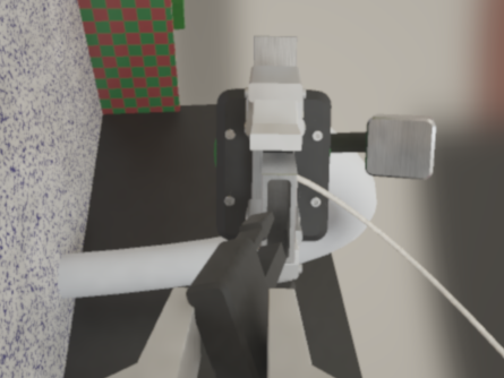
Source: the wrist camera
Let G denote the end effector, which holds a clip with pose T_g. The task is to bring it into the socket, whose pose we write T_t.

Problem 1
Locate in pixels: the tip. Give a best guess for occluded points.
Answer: (273, 252)

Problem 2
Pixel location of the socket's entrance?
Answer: (278, 220)

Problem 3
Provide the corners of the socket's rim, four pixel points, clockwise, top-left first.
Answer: (267, 179), (291, 179), (289, 259), (266, 259)

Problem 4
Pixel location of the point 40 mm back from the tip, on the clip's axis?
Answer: (236, 330)

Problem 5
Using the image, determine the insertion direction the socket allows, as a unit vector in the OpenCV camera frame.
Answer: [-0.01, -0.28, 0.96]

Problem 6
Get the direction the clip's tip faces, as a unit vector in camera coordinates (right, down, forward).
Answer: [0.21, -0.27, 0.94]

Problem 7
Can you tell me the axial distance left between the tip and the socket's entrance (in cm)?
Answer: 2.59 cm

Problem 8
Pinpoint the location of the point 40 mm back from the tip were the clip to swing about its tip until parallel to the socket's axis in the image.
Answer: (274, 333)

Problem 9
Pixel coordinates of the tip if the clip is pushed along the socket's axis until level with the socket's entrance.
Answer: (272, 217)

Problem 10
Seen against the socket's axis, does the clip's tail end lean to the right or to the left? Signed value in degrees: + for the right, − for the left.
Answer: -12

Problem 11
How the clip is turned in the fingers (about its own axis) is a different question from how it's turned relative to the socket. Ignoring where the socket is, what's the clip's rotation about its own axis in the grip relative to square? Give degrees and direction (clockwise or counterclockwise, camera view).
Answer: 18° counterclockwise

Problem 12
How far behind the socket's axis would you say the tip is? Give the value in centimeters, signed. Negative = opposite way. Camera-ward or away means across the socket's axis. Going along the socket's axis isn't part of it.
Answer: -0.10

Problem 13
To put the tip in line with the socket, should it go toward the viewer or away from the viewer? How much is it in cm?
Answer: away, 0.10 cm

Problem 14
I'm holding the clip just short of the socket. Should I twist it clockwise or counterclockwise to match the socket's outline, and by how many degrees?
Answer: Clockwise, 18 degrees.

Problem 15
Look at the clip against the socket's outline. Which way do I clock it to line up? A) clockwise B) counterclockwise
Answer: A

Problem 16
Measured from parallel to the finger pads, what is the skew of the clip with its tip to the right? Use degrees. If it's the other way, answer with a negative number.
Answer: 12
